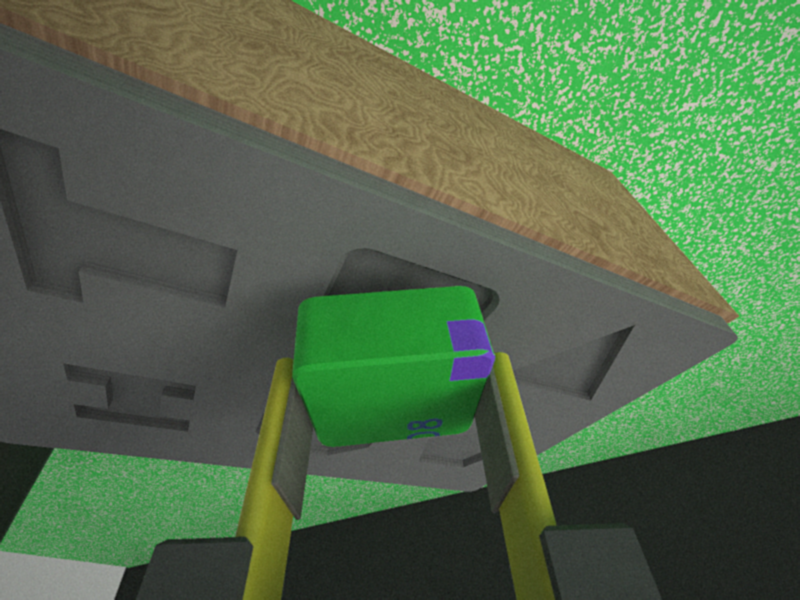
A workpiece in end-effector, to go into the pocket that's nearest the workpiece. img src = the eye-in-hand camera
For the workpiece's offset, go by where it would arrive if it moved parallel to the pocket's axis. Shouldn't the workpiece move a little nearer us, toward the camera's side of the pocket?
No
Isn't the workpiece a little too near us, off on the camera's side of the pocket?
Yes
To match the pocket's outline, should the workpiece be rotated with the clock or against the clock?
with
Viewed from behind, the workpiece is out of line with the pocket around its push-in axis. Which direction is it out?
Counterclockwise
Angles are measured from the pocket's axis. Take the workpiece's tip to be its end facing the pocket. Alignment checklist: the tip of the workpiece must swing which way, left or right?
right
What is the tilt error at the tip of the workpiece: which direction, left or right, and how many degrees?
Left, 3°
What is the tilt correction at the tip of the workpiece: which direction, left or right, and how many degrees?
Right, 3°
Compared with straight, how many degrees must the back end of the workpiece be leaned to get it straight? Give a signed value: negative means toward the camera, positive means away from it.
-2°
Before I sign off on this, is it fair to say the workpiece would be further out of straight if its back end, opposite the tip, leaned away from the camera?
Yes
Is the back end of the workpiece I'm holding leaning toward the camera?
No.
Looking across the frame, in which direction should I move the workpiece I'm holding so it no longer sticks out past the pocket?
To the right.
